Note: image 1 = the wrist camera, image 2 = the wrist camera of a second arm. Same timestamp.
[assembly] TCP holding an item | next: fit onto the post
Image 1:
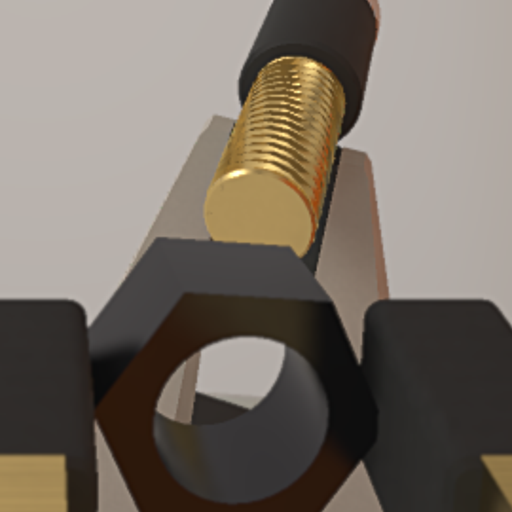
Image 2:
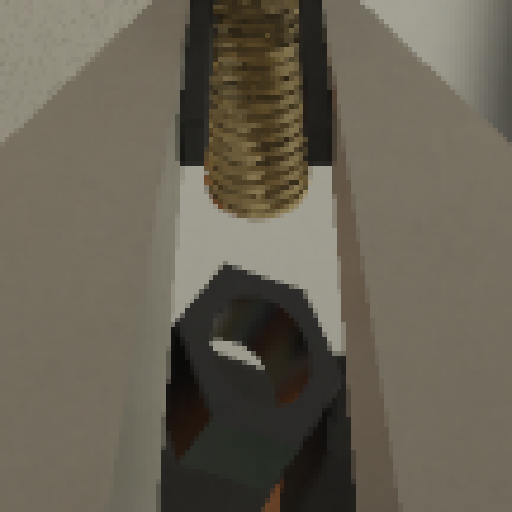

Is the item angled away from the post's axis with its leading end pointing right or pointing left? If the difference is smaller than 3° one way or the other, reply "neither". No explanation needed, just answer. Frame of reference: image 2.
right
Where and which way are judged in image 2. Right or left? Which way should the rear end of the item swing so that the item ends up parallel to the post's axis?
right
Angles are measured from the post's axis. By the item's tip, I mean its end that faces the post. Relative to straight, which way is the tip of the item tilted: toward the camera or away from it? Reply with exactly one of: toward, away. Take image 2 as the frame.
toward
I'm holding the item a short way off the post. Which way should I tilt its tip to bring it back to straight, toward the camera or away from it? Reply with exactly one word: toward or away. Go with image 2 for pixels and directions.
away
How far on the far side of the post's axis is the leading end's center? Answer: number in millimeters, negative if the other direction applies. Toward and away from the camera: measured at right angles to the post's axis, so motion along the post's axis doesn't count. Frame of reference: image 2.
3
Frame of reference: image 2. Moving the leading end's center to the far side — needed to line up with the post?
no
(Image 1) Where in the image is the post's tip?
[258, 221]
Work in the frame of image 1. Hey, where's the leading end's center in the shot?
[207, 351]
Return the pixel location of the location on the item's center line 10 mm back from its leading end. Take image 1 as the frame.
[240, 419]
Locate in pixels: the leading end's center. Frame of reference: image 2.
[261, 349]
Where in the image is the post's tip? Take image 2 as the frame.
[257, 185]
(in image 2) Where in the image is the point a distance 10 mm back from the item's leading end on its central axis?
[229, 392]
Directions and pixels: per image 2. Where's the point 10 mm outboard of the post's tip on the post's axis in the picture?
[258, 259]
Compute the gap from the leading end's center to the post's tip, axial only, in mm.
26 mm
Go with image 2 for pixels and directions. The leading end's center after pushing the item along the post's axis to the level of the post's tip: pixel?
[260, 167]
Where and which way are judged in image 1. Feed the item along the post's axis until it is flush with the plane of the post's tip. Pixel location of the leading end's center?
[259, 195]
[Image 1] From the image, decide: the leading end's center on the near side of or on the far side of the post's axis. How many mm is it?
near side, 3 mm
